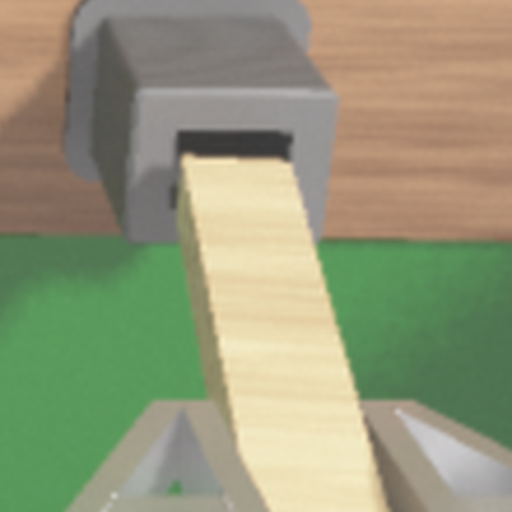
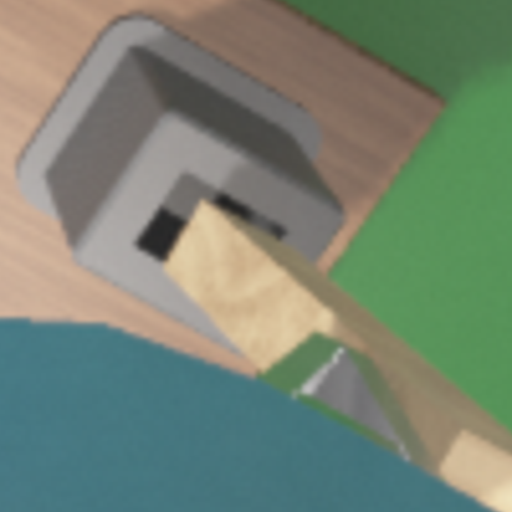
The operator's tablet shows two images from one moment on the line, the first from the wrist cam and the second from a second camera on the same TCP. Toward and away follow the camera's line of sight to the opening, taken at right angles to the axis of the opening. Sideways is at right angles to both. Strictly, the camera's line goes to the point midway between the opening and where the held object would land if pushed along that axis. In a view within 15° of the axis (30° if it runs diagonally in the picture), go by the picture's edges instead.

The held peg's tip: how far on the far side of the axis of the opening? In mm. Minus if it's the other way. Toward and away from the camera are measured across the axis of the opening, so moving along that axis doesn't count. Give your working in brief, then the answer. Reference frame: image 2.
Image 2: tip at (228, 258), opening at (210, 238)
Image 1: tip at (232, 190), opening at (230, 170)
Let g be the gap along the axis, d the offset away from image 2's camera, and s the offset to the right in image 2
s ≈ 0.4 mm
In image 2 it looks 1.7 mm out along the axis: 0.44 g + 0.9 d = 1.7
In image 1 it looks 1.3 mm out along the axis: 0.5 g - 0.76 d + 0.42 s = 1.3
Solving: g = 2.9 mm, d = 0.4 mm
So: 0.4
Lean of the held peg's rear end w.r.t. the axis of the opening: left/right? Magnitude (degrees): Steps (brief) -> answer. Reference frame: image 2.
Tip at (228, 258)
30 mm back along its center line: (440, 456)
If it were straight, that would be at (354, 494)
The difference has a component of 94.7 px right
At about 18.97 px/mm, that's 94.7 / 18.97 = 5.0 mm
Its rear end leans asin(5.0 / 30) = 10° that way, so its tip points left
So: 10 degrees right
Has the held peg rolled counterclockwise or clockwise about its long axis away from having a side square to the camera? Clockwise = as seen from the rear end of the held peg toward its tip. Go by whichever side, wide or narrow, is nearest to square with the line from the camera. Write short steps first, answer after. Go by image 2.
Across its tip, its midline runs from (208, 292) to (248, 223)
Square to the camera, that would run from (201, 287) to (255, 228)
So it's rolled about 14° counterclockwise
So: Counterclockwise
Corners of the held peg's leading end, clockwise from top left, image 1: (182, 156), (290, 162), (281, 223), (175, 217)
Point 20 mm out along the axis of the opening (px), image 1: (307, 311)
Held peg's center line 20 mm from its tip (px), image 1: (273, 371)
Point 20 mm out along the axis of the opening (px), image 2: (283, 376)
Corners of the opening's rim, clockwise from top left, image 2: (184, 169), (289, 230), (236, 305), (132, 245)
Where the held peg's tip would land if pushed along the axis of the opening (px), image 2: (219, 240)
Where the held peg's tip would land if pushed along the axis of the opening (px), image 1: (222, 172)
